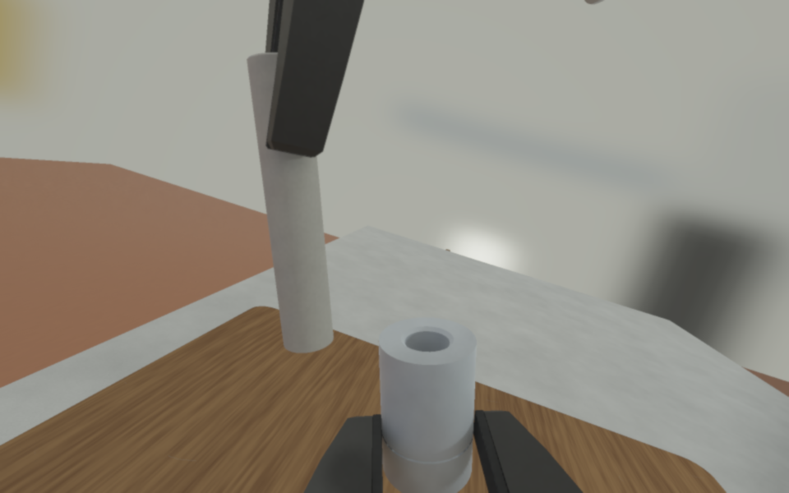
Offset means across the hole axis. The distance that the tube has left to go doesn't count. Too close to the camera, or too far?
Too close.
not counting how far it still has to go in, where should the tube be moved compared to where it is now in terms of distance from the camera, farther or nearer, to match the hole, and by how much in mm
farther, 9.0 mm
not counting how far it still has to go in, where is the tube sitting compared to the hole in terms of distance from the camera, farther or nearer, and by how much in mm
nearer, 9.0 mm
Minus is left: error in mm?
-29.7 mm
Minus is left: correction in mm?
29.7 mm
